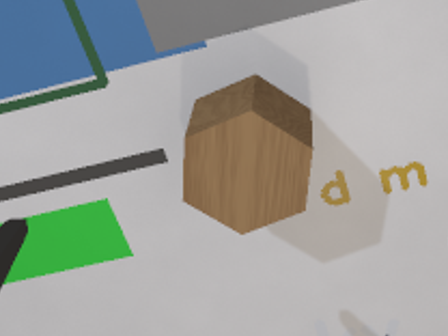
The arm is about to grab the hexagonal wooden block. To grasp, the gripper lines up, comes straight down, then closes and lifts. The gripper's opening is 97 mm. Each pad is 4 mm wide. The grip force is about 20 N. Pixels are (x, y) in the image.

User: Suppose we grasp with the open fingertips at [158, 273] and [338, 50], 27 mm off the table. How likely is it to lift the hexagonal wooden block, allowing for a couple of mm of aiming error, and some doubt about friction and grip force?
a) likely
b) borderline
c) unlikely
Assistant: b
